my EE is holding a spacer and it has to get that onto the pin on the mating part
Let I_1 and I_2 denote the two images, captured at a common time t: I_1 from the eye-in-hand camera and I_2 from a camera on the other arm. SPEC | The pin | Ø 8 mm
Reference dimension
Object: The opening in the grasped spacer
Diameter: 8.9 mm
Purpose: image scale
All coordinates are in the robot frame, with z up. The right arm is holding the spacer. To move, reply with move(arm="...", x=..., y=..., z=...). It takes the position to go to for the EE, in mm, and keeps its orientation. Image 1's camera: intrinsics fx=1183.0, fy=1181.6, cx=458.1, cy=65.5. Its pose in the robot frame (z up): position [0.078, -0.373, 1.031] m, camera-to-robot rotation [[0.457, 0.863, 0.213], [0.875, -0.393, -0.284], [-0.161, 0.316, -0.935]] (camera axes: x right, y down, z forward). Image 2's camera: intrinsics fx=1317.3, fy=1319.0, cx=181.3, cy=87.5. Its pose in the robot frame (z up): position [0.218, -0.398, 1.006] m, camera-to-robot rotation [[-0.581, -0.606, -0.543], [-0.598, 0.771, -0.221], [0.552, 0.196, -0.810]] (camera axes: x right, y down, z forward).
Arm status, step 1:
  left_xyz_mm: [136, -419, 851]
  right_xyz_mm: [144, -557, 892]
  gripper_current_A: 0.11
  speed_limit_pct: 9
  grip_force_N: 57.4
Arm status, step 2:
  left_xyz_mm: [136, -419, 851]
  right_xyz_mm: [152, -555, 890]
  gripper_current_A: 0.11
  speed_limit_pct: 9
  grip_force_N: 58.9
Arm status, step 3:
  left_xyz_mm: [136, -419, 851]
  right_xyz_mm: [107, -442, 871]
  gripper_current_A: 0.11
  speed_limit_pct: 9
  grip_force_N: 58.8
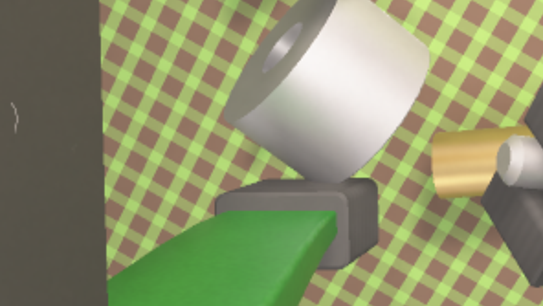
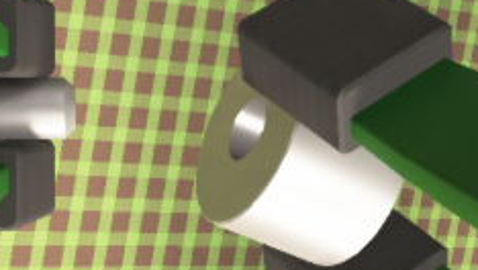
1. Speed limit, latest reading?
9%
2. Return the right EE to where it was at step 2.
move(arm="right", x=152, y=-555, z=890)
